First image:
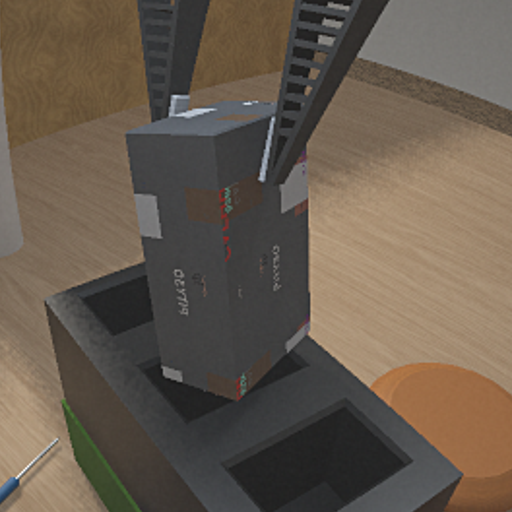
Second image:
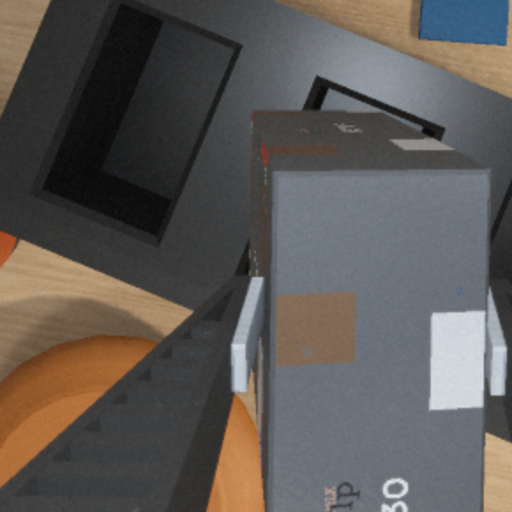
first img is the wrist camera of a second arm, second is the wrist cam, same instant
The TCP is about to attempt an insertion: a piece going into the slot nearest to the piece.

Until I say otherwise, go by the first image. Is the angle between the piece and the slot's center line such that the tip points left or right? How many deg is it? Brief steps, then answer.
Tip at [240, 353]
50 mm back along its center line: [229, 226]
If it were straight, that would be at [247, 236]
The difference has a component of 18.5 px left
At about 3.12 px/mm, that's 18.5 / 3.12 = 5.9 mm
Its back end leans asin(5.9 / 50) = 7° that way, so its tip points right
So: right, 7 degrees

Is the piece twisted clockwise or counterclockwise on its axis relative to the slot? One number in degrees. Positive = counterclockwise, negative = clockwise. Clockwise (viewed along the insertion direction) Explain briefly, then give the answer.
Across its tip, its midline runs from [207, 344] to [275, 364]
Matched to the slot, that would run from [217, 338] to [264, 370]
So it's rolled about 22° counterclockwise
So: 22

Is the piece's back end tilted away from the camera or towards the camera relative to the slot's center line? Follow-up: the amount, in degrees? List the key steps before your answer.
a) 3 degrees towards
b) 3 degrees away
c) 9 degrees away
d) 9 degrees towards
Tip at [240, 353]
50 mm back along its center line: [229, 226]
If it were straight, that would be at [247, 236]
The difference has a component of 11.3 px away from the camera
At about 1.51 px/mm, that's 11.3 / 1.51 = 7.5 mm
Its back end leans asin(7.5 / 50) = 9° that way, so its tip points towards the camera
So: c

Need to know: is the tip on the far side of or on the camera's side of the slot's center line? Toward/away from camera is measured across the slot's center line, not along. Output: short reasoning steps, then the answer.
Tip at [240, 353], slot at [223, 364]
Gap along the axis ≈ 7.5 mm
Pushed straight in, it lands at [239, 368]
Its miss has a component of 2.9 px towards the camera
Scale that way ≈ 1.78 px/mm
Offset = 2.9 / 1.78 = 1.6 mm
So: camera's side
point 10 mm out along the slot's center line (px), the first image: [224, 344]
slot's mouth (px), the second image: [339, 203]
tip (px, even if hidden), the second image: [314, 214]
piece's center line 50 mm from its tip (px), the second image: [343, 273]
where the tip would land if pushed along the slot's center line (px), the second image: [316, 209]

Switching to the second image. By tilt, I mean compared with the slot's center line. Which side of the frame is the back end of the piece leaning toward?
Right
